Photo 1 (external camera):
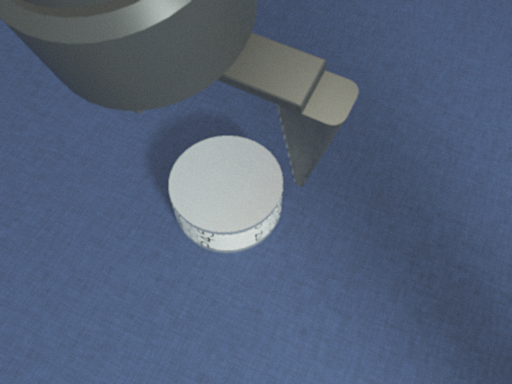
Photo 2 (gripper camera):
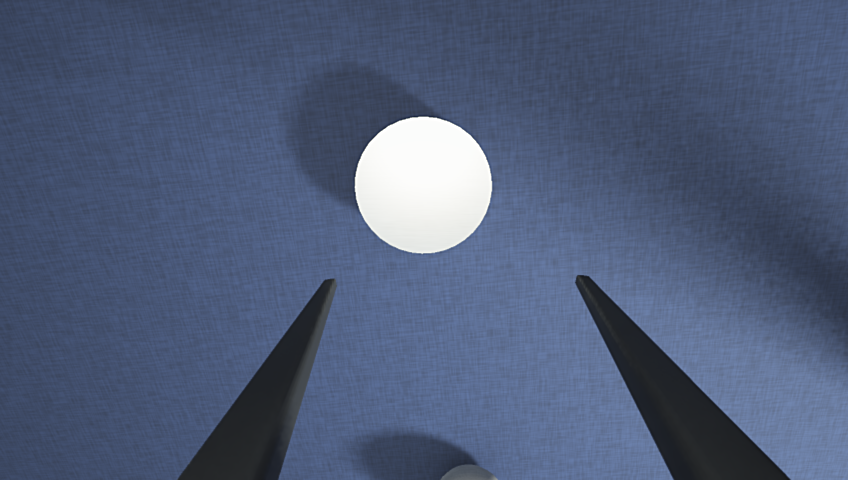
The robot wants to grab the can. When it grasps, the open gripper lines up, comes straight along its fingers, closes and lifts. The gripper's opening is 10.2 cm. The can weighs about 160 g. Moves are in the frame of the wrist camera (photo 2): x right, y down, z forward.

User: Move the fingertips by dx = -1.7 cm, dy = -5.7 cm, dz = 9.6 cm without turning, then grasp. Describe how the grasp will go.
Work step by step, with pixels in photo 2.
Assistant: Open fingertips: [344, 183] and [493, 180]
Their height above the table: 1.1 cm
Way in: clear.
The fingers overlap it by 2.5 cm from their tips.
Width at the pads: 8.4 cm
Once gripped, the pads press on it head-on.
Weight: about 160 g
Center of mass: [423, 184]
The pads can hold that.
Answer: It's held firmly, and lifts cleanly.
